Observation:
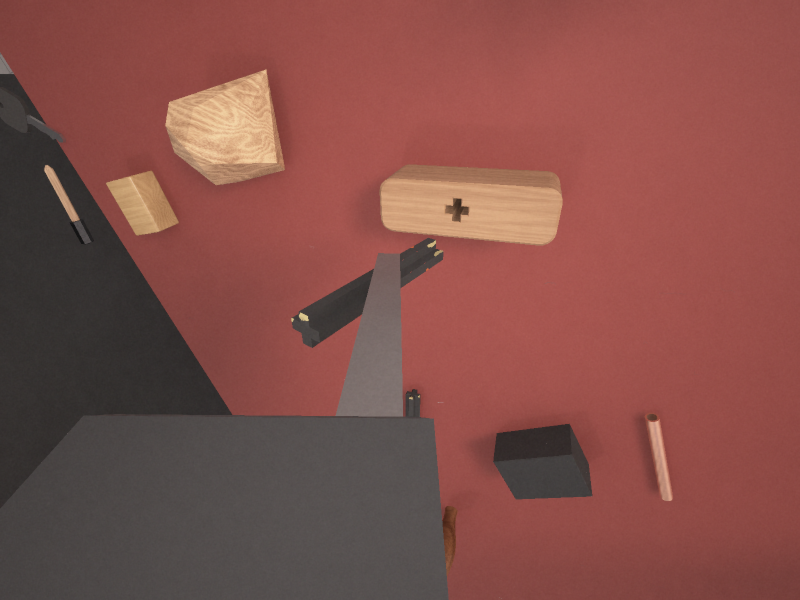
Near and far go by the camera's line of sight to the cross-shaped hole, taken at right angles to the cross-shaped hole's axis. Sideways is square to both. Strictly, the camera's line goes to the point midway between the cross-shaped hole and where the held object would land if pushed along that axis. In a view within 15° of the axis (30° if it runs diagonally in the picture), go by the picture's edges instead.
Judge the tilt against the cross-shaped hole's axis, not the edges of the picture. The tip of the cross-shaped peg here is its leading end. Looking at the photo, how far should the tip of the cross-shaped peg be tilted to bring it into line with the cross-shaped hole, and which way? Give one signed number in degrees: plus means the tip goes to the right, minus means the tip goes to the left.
-17°

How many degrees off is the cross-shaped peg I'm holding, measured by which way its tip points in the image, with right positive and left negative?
17°

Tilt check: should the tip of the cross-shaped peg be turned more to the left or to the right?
left

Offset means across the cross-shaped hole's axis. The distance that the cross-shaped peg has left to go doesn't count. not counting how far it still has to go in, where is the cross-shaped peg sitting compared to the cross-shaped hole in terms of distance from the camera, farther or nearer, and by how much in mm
farther, 3.4 mm

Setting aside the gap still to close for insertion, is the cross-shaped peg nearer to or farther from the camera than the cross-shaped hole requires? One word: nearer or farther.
farther

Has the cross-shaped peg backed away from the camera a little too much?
Yes
